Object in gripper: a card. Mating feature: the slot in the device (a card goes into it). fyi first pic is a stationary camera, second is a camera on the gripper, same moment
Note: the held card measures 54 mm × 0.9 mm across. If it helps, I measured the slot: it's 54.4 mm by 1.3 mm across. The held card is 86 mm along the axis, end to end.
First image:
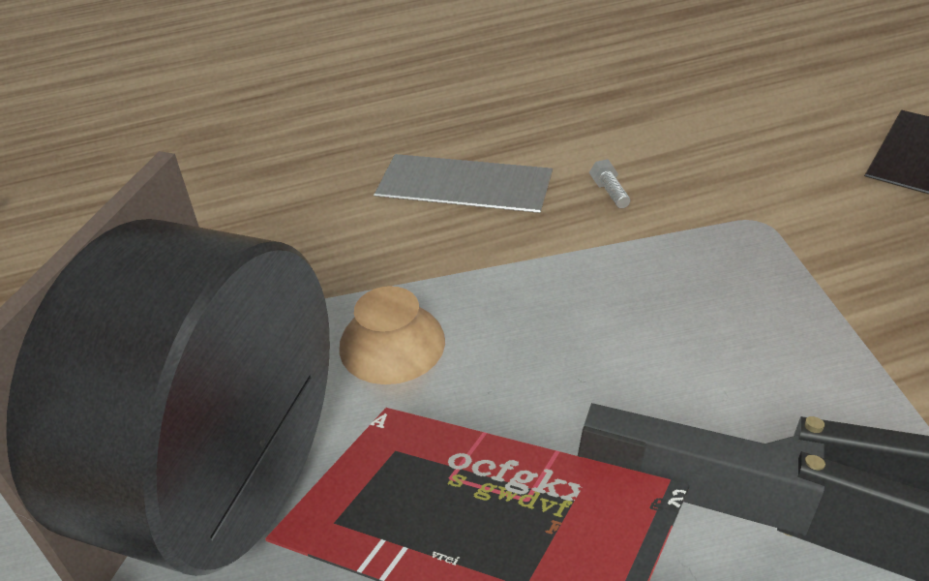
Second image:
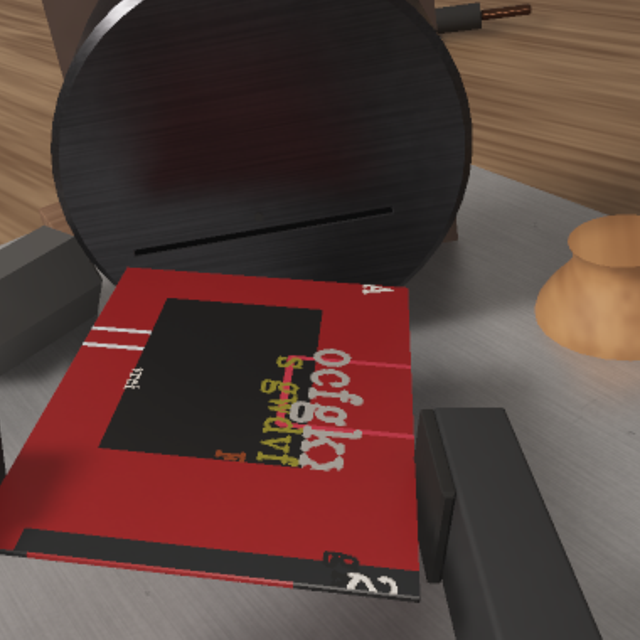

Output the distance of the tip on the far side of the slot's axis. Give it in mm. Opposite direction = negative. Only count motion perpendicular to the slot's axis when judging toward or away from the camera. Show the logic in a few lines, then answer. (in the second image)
The second image: tip at [265, 279], slot at [261, 232]
The first image: tip at [330, 468], slot at [264, 451]
Let g be the gap along the axis, d the offset away from the second image's camera, and s the offset to the right in the second image
s ≈ 0.0 mm
In the second image it looks 9.0 mm out along the axis: 0.47 g + 0.88 d = 9.0
In the first image it looks 17.3 mm out along the axis: 0.9 g + 0.34 d + 0.27 s = 17.3
Solving: g = 19.2 mm, d = 0.0 mm
=> 0.0

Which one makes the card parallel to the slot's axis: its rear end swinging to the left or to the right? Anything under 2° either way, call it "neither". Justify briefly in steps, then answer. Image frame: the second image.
Tip at [265, 279]
50 mm back along its center line: [228, 414]
If it were straight, that would be at [276, 446]
The difference has a component of 45.1 px to the left
At about 6.7 px/mm, that's 45.1 / 6.7 = 6.7 mm
Its rear end leans asin(6.7 / 50) = 8° that way, so its tip points to the right
=> Right

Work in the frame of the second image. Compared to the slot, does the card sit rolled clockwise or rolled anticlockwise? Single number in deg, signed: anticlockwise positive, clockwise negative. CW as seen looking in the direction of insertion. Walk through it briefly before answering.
Across its tip, its midline runs from [134, 269] to [400, 288]
Matched to the slot, that would run from [137, 292] to [399, 264]
So it's rolled about 11° clockwise
=> -11

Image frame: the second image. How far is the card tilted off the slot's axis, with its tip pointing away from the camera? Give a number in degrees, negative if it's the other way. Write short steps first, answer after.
Tip at [265, 279]
50 mm back along its center line: [228, 414]
If it were straight, that would be at [276, 446]
The difference has a component of 31.8 px nearer to the camera
At about 5.35 px/mm, that's 31.8 / 5.35 = 5.9 mm
Its rear end leans asin(5.9 / 50) = 7° that way, so its tip points further from the camera
=> +7

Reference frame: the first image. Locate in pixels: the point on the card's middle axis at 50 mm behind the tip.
[505, 520]

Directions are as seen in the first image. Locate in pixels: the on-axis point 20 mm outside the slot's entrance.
[333, 468]

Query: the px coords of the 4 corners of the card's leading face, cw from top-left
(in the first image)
[382, 409], [383, 412], [269, 537], [268, 534]

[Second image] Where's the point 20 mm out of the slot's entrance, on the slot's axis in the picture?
[265, 280]

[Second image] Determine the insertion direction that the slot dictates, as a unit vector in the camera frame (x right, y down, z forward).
[0.01, -0.47, 0.88]

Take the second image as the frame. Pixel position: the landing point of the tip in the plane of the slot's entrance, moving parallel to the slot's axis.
[261, 232]

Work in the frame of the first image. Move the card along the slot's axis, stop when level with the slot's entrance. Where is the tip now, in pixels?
[264, 451]

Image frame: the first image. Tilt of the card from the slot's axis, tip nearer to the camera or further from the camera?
Further
